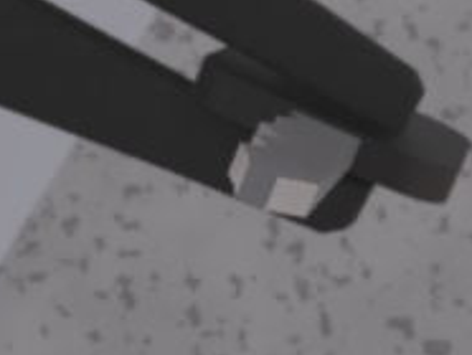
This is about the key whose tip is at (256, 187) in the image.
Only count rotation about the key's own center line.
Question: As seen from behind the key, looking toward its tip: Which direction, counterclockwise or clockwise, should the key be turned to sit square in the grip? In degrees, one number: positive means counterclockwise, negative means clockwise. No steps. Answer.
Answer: 5
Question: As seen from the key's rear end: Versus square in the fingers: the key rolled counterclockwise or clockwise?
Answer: clockwise
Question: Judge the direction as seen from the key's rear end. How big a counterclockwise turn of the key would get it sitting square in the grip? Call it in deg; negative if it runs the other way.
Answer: 5
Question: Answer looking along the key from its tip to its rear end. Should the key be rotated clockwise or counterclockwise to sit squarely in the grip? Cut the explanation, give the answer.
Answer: clockwise
